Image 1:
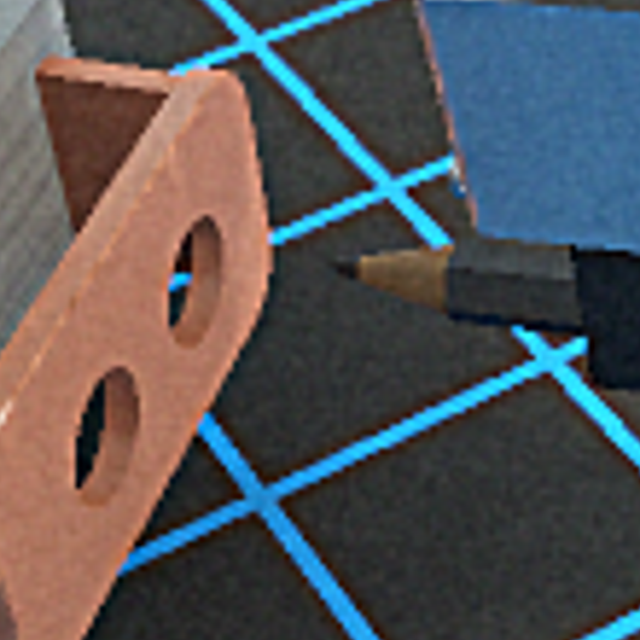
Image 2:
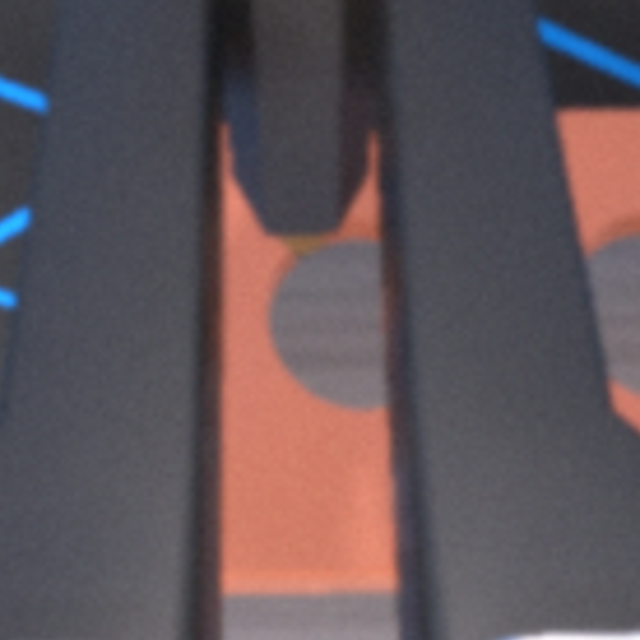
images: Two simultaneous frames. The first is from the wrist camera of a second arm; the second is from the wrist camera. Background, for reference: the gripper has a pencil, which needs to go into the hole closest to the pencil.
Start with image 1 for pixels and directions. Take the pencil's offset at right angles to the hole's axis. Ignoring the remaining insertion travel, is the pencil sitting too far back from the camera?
Yes.

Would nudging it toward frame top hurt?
Yes

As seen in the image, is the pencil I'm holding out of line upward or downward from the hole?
upward

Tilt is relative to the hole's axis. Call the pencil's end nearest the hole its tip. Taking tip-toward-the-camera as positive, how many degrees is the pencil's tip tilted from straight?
-2 degrees

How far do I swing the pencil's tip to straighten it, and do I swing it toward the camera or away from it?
2°, toward the camera

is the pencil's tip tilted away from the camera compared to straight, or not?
yes

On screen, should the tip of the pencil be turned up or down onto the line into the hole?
up

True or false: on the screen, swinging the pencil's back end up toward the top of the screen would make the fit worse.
True
